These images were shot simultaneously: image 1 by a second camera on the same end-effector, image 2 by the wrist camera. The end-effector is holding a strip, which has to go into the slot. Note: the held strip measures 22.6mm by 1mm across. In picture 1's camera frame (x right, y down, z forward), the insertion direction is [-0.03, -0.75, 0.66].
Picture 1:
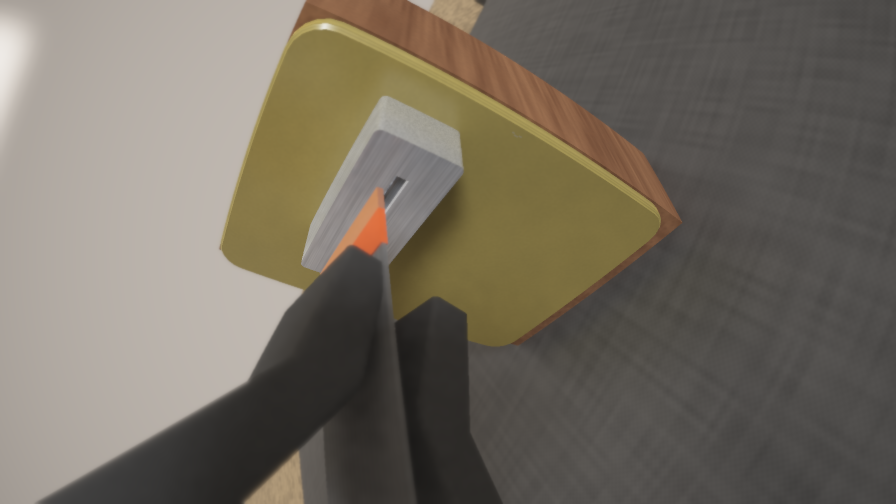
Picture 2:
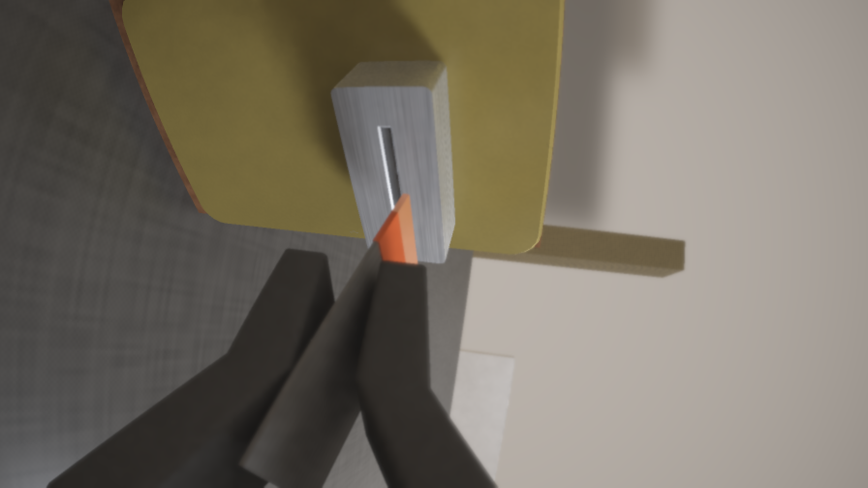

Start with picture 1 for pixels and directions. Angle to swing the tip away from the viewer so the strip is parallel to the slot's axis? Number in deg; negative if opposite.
2

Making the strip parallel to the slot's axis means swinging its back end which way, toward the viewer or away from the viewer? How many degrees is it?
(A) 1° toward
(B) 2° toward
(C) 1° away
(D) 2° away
B

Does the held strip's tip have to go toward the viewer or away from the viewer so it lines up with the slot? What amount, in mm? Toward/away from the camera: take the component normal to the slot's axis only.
6.2 mm away

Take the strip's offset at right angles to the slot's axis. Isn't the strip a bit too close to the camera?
Yes

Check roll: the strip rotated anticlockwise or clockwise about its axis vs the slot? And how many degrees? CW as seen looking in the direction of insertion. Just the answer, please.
1° clockwise

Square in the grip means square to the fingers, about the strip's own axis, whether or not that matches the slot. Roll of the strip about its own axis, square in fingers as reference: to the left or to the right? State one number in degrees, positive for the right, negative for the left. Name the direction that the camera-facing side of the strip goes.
-8

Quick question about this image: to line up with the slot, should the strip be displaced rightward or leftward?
It should be displaced rightward.

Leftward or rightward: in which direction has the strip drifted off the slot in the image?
Leftward

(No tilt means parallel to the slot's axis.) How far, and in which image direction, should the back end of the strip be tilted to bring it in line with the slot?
8° to the left
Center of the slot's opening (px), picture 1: (371, 222)
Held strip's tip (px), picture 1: (347, 235)
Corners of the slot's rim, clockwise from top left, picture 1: (396, 177), (406, 181), (351, 260), (343, 257)
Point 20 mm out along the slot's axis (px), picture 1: (361, 315)
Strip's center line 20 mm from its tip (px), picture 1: (351, 352)
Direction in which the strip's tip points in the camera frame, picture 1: [-0.15, -0.78, 0.60]
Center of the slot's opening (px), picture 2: (394, 186)
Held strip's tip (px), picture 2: (413, 247)
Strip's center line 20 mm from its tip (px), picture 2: (358, 348)
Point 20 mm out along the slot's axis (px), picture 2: (354, 271)
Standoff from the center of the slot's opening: 9.7 mm
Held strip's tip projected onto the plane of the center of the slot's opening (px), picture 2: (426, 209)
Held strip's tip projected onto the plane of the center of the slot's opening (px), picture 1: (354, 195)
